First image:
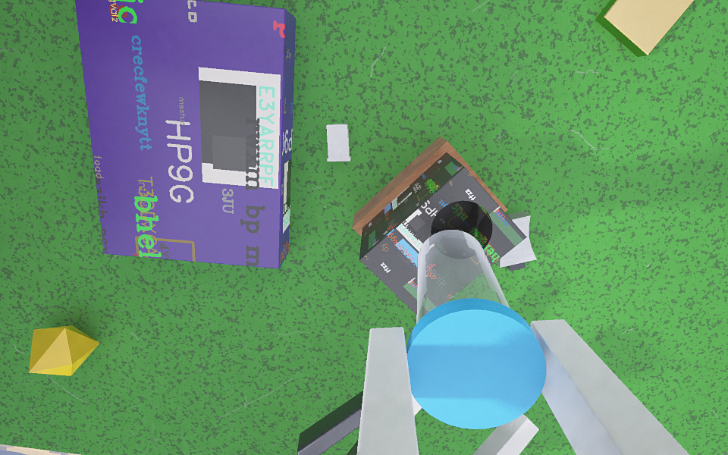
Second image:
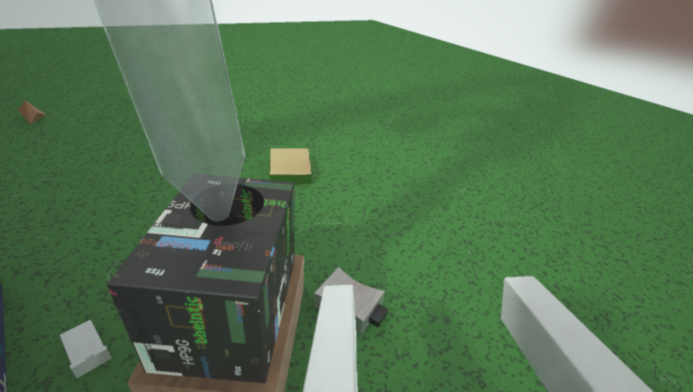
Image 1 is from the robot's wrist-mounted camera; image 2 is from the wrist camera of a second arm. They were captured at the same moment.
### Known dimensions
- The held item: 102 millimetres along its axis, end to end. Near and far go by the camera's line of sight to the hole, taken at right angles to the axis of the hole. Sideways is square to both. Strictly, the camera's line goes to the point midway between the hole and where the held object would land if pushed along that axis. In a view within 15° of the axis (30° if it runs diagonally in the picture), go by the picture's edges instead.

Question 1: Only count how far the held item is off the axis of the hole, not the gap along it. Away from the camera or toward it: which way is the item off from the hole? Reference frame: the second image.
toward
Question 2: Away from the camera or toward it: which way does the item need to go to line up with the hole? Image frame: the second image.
away
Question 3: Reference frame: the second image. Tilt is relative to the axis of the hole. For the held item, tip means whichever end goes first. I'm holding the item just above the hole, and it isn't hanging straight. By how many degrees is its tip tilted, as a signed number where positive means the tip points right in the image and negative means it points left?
6°
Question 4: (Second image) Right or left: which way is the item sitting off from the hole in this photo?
left
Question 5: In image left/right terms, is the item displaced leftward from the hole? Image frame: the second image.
Yes
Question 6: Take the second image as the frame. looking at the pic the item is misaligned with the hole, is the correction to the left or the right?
to the right
